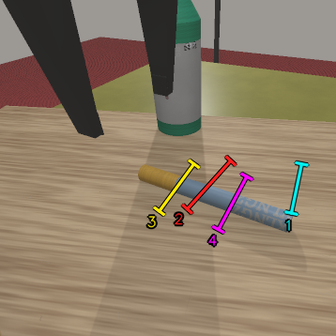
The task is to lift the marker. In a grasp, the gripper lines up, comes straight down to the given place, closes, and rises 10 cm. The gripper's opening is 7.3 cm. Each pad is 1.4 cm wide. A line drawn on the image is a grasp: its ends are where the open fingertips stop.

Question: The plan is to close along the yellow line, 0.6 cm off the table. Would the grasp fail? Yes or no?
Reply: No
